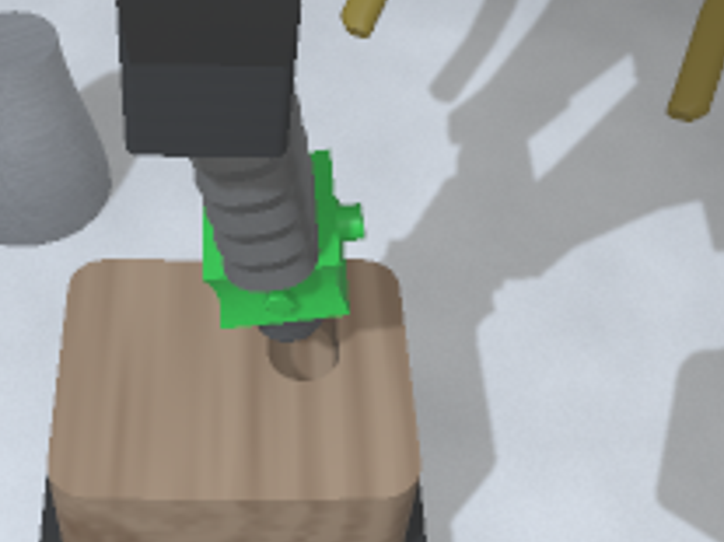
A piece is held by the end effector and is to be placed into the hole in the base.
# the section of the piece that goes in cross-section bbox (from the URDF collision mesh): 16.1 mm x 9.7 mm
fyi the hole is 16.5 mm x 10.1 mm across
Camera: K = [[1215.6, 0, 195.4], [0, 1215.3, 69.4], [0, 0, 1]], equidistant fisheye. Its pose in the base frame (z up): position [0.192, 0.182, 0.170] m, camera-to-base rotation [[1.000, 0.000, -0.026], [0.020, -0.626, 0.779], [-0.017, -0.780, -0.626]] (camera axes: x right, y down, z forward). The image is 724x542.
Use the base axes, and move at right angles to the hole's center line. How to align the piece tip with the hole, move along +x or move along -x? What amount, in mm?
+x, 2.3 mm
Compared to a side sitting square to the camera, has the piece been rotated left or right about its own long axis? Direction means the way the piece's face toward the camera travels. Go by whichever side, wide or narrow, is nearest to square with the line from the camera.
left
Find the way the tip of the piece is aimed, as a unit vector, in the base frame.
[0.18, 0.11, -0.98]
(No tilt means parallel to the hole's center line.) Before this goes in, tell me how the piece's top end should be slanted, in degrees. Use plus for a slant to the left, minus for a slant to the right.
-10°
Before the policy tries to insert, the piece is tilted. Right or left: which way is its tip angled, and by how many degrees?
Right, 10 degrees
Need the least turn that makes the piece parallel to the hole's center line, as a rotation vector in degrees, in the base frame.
[-7, 11, 0]
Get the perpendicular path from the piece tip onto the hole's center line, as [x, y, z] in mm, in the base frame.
[2.3, 1.1, 0.0]
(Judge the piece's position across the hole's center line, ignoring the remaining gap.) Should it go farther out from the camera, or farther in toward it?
Farther out from the camera, 1.3 mm.
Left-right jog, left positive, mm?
-2.2 mm
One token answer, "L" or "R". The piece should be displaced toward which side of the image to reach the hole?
R
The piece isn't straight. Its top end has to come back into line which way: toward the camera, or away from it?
away
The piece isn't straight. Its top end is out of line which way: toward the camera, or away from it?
toward
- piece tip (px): [290, 294]
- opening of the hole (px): [302, 335]
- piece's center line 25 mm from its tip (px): [260, 180]
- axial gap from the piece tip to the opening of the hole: 10.2 mm
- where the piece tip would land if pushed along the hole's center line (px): [287, 341]
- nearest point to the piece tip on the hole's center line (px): [306, 288]
